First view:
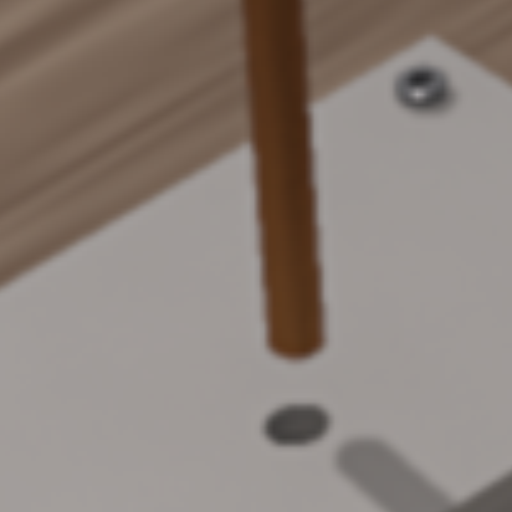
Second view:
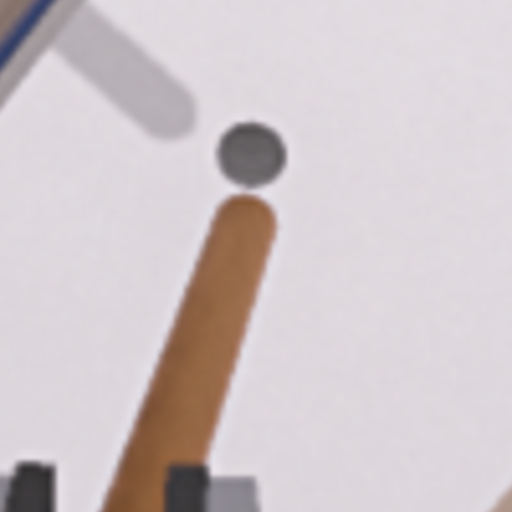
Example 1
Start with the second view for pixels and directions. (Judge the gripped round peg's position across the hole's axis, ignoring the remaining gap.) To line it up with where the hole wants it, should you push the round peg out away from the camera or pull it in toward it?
Pull in
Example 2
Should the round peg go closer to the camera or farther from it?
Closer
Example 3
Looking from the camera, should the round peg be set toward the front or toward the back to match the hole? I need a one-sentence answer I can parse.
It should be set toward the front.
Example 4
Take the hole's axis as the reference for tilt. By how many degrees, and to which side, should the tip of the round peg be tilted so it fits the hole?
5° to the left
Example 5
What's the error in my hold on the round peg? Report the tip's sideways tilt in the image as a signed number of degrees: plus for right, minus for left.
5°
